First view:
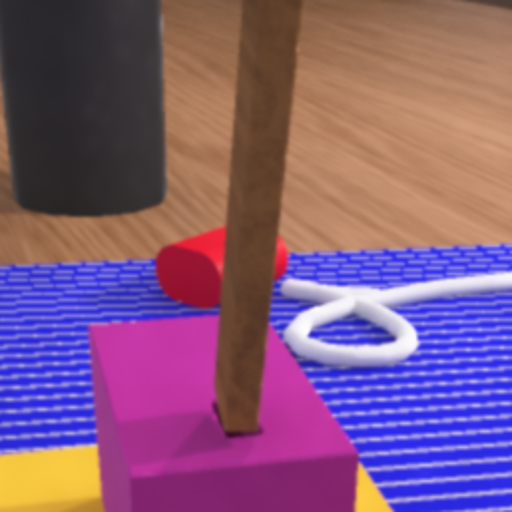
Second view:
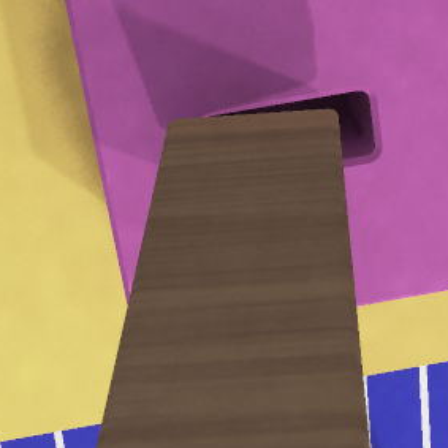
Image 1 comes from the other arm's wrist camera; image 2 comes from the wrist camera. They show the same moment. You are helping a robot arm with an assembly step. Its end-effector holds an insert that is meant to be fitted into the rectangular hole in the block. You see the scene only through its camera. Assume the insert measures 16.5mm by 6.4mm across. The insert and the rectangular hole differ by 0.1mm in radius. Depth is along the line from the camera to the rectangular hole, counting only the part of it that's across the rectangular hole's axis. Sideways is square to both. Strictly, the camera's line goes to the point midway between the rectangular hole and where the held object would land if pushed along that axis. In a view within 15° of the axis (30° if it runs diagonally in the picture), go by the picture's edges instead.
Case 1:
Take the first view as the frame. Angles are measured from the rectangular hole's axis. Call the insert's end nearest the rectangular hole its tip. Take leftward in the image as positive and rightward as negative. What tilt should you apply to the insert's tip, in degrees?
-5°
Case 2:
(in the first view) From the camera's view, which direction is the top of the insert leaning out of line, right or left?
Right
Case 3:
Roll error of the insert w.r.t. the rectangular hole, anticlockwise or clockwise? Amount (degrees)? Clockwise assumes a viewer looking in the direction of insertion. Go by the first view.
clockwise, 4°
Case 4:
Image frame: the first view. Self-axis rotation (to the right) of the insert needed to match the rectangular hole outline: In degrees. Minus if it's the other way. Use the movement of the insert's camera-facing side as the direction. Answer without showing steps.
4
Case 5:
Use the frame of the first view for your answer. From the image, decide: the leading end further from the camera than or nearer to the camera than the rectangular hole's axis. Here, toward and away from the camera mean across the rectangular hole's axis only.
nearer
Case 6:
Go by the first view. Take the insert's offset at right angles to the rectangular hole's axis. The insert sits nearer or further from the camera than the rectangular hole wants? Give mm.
Nearer, 4.0 mm.
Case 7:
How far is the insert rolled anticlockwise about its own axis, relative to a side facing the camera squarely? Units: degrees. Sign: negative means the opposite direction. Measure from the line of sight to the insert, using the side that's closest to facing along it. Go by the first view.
11
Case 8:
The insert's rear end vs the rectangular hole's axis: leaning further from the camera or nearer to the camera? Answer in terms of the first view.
nearer
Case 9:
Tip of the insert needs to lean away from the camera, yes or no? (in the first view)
No
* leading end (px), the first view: [235, 407]
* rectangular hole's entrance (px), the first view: [234, 416]
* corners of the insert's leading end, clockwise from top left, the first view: [213, 385], [245, 384], [258, 431], [224, 431]
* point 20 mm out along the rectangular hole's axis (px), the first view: [234, 318]
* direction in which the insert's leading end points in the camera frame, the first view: [-0.10, 0.79, 0.61]
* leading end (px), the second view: [254, 146]
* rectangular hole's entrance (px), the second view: [290, 137]
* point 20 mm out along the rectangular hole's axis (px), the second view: [317, 193]
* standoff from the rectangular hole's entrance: 3.8 mm
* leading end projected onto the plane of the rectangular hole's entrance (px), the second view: [251, 136]
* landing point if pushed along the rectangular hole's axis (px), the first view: [235, 425]
